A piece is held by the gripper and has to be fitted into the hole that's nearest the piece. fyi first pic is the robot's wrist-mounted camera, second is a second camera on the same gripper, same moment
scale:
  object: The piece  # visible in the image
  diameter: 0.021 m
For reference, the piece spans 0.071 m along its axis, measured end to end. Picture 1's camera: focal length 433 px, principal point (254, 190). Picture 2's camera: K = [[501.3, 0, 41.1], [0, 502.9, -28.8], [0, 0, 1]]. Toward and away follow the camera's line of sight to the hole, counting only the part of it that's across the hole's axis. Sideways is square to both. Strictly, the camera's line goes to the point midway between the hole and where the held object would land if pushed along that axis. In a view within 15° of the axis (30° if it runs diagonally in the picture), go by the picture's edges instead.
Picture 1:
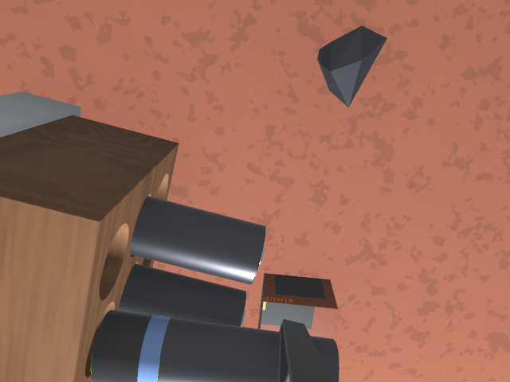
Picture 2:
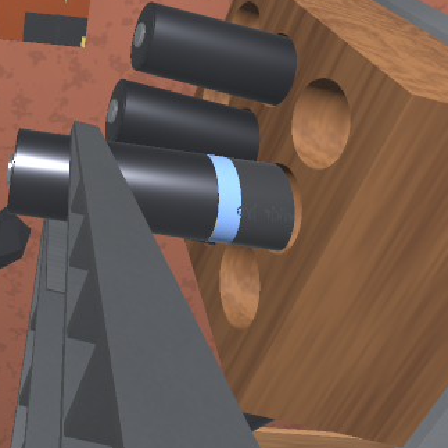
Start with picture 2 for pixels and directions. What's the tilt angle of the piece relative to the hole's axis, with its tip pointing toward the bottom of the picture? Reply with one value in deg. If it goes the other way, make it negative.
-5
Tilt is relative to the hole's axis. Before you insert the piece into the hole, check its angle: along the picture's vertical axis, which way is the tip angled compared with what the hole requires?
Up
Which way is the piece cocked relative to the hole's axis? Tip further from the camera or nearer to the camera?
Nearer
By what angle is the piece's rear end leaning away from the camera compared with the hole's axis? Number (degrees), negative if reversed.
4
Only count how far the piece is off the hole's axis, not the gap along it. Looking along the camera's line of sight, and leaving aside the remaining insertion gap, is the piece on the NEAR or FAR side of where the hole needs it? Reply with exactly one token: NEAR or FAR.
NEAR
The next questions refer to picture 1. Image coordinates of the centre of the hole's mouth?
(100, 338)
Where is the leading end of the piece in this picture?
(103, 345)
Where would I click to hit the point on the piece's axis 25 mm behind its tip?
(185, 355)
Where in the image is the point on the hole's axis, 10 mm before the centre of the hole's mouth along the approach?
(133, 346)
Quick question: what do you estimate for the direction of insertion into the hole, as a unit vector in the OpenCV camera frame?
[-0.97, -0.25, -0.05]
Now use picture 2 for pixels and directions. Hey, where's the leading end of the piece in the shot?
(274, 206)
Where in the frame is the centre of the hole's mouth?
(276, 206)
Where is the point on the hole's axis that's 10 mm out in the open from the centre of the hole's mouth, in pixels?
(240, 198)
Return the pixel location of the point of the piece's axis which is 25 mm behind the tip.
(181, 192)
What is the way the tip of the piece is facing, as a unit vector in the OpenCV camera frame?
[0.99, 0.14, 0.01]
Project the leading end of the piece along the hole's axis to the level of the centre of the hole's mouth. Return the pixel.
(279, 207)
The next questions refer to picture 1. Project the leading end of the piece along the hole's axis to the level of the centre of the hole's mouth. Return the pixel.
(98, 344)
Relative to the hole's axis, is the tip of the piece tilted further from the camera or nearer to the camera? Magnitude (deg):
4 deg further
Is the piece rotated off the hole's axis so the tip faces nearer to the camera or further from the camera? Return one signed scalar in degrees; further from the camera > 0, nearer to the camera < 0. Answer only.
4
